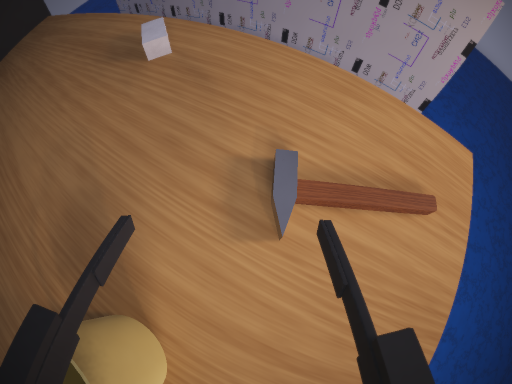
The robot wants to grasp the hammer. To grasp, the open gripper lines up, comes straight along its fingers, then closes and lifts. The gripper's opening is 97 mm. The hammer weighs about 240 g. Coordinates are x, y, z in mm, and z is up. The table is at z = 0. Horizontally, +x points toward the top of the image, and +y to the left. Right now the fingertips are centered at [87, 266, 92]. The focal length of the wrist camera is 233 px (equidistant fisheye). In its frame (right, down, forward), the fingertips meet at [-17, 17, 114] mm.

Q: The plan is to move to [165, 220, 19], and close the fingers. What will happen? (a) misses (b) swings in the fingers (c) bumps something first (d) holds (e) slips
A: d

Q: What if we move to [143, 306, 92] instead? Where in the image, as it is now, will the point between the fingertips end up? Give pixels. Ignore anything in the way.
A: [162, 133]

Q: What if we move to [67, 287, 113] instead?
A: [163, 262]

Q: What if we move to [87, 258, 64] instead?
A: [239, 235]

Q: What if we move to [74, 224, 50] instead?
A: [291, 258]
